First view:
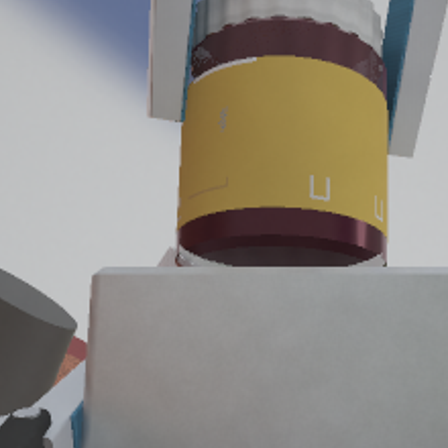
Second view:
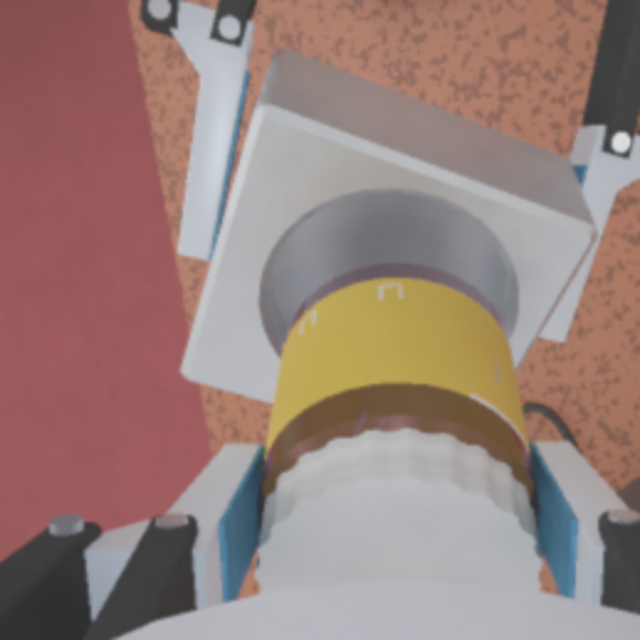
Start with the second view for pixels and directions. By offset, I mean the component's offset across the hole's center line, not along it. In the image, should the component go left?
Yes
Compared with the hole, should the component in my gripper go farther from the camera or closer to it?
It should go closer to the camera.
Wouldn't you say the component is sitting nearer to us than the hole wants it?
No
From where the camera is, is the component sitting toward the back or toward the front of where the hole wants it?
back
